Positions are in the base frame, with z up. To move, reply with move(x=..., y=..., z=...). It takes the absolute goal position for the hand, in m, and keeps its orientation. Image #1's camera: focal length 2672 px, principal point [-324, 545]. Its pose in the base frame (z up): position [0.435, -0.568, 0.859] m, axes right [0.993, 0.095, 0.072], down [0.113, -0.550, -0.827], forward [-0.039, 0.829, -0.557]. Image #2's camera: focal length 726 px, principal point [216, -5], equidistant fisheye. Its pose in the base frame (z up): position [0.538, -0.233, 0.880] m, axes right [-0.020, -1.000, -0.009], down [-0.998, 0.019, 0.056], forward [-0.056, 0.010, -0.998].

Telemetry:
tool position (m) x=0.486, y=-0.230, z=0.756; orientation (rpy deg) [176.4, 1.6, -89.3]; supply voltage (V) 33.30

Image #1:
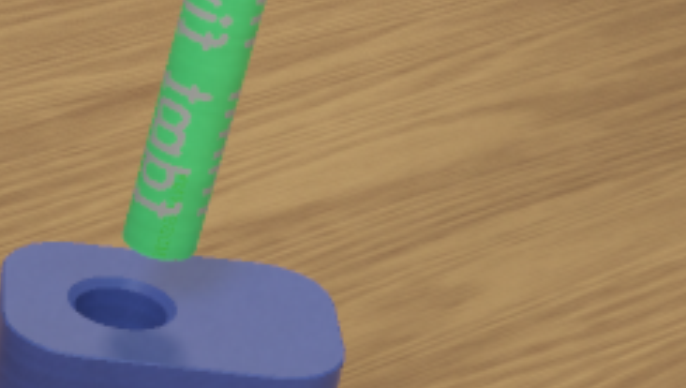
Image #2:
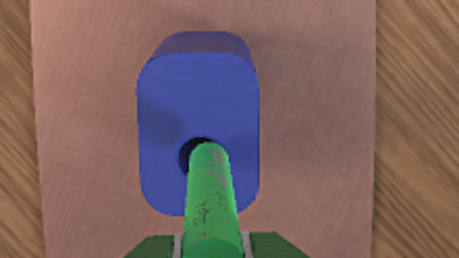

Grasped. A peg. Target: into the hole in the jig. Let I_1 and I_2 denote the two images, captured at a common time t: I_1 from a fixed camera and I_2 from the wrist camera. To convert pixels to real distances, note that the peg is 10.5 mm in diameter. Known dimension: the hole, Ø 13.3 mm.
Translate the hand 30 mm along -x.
move(x=0.456, y=-0.230, z=0.756)

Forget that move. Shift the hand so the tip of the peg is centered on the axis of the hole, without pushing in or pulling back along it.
move(x=0.483, y=-0.227, z=0.756)
